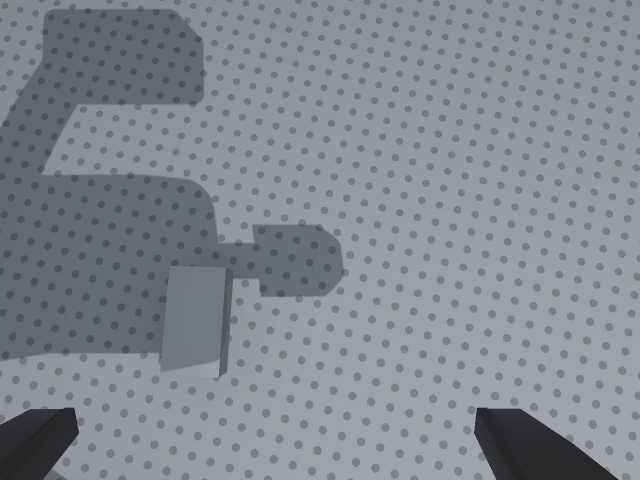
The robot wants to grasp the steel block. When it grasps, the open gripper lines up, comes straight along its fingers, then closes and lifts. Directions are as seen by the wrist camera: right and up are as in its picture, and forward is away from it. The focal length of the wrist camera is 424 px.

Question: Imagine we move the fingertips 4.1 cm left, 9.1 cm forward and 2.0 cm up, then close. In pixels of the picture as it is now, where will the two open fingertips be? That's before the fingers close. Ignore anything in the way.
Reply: (104, 278) and (296, 277)

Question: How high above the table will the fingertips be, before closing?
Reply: 1.4 cm

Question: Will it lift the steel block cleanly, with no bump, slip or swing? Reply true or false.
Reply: true
